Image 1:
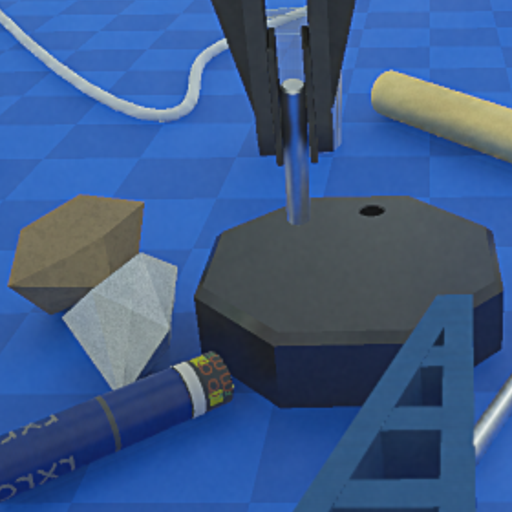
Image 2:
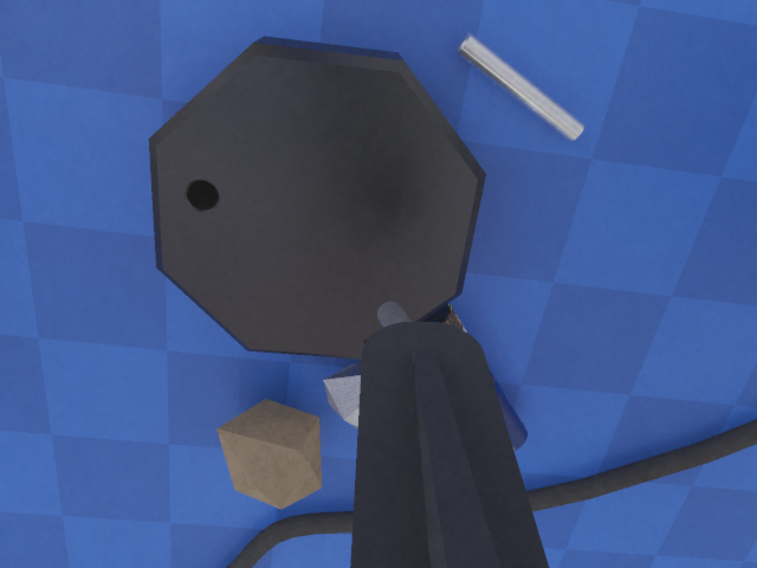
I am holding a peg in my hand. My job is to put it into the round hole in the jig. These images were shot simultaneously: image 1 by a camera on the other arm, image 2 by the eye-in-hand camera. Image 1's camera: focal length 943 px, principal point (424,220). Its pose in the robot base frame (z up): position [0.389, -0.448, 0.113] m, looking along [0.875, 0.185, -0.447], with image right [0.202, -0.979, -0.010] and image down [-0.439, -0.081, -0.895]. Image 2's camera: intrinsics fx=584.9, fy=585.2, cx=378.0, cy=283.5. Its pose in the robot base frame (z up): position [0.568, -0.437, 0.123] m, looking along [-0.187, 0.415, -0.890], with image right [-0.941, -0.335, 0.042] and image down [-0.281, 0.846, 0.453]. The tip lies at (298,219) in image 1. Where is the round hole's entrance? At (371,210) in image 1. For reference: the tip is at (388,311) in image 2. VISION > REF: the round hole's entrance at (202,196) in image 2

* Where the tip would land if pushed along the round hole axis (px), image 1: (304,289)
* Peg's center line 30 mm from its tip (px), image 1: (293,89)
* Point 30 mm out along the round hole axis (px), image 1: (367,88)
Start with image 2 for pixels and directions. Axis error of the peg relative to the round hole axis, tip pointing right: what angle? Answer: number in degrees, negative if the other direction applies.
-14.6
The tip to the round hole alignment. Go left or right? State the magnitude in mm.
Left, 37.5 mm
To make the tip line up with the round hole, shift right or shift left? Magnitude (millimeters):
Left, 37.5 mm
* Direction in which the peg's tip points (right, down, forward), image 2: [-0.31, -0.40, 0.86]
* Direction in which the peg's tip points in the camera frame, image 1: [-0.06, 0.74, 0.66]
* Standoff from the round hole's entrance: 15.8 mm
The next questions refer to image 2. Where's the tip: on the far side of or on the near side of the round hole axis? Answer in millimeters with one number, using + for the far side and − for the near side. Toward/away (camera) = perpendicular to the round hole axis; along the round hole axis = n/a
+7.3
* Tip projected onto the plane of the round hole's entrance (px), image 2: (383,273)
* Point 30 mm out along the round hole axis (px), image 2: (154,263)
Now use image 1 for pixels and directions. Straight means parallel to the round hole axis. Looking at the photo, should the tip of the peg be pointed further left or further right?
It should be pointed further right.
